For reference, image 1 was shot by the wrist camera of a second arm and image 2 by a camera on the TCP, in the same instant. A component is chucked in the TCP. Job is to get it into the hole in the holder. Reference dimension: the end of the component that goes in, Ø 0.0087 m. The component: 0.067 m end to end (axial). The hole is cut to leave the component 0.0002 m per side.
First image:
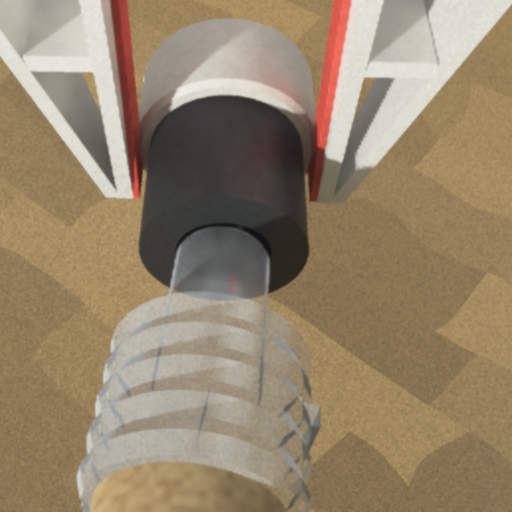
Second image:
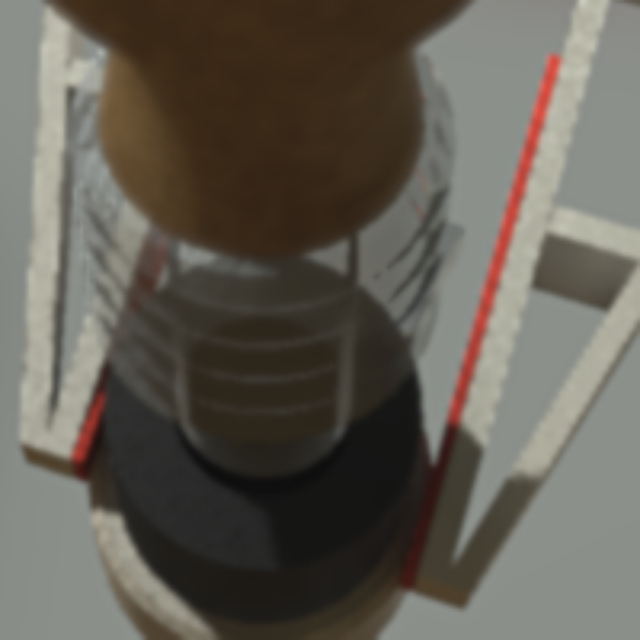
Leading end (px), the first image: (223, 260)
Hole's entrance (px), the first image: (223, 253)
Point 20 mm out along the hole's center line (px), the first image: (218, 456)
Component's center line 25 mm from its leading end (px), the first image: (191, 505)
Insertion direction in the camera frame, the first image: [0.04, -0.79, 0.62]
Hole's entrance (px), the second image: (263, 405)
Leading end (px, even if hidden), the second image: (263, 398)
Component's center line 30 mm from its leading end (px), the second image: (260, 59)
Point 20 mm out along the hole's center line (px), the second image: (268, 275)
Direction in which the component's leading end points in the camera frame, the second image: [0.03, 0.65, 0.76]
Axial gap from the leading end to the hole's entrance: 0.9 mm
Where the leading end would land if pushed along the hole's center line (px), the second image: (263, 403)
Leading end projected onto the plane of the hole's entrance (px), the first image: (223, 252)
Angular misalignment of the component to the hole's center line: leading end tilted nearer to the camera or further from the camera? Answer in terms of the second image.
Nearer
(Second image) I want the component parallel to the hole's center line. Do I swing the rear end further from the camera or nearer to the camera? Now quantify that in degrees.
Nearer, 11 degrees
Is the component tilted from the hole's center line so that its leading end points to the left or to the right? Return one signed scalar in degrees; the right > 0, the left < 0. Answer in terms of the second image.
1
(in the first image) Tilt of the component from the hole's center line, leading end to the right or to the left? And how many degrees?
Right, 4 degrees
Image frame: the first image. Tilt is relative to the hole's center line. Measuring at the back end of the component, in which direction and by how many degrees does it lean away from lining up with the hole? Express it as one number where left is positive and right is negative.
+4°
